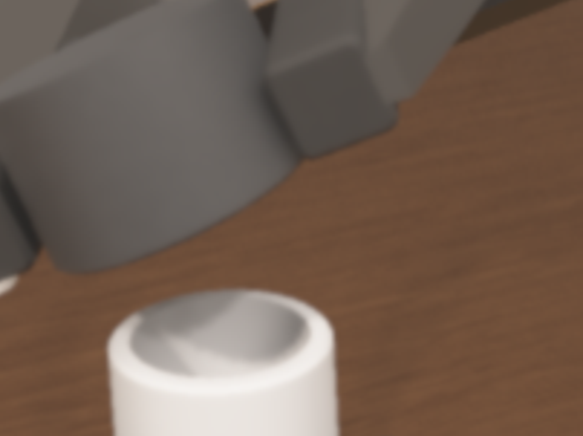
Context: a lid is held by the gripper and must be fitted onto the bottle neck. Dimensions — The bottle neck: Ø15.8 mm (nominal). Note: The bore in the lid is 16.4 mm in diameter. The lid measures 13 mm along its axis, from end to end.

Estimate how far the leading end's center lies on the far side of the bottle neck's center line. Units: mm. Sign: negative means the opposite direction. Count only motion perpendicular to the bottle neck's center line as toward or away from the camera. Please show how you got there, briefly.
Leading end at [184, 201], bottle neck at [220, 334]
Gap along the axis ≈ 9.6 mm
Pushed straight on, it lands at [193, 330]
Its miss has a component of 6.6 px farther from the camera
Scale that way ≈ 6.21 px/mm
Offset = 6.6 / 6.21 = 1.1 mm
=> 1.1
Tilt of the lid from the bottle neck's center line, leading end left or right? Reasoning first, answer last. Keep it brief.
Leading end at [184, 201]
10 mm back along its center line: [123, 74]
If it were straight, that would be at [174, 63]
The difference has a component of 52.3 px left
At about 14.31 px/mm, that's 52.3 / 14.31 = 3.7 mm
Its top leans asin(3.7 / 10) = 22° that way, so its leading end points right
=> Right
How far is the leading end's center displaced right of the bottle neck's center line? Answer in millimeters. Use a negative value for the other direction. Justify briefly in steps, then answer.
Leading end at [184, 201], bottle neck at [220, 334]
Gap along the axis ≈ 9.6 mm
Pushed straight on, it lands at [193, 330]
Its miss has a component of 26.6 px left
Scale that way ≈ 14.03 px/mm
Offset = 26.6 / 14.03 = 1.9 mm
=> -1.9
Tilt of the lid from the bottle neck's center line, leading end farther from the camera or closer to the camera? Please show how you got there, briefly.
If it were straight, the lid would be seen about 71° from end-on
It's seen about 77° from end-on
Its top leans 77 - 71 = 6° farther from the camera, so its leading end points closer to the camera
=> Closer
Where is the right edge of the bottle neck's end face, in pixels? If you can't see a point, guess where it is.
[330, 327]
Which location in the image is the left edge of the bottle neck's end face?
[108, 342]
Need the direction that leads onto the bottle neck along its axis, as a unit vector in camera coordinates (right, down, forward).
[0.06, 0.99, 0.14]
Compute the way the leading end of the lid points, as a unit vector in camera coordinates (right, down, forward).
[0.43, 0.90, 0.05]
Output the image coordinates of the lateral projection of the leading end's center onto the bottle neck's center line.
[211, 205]
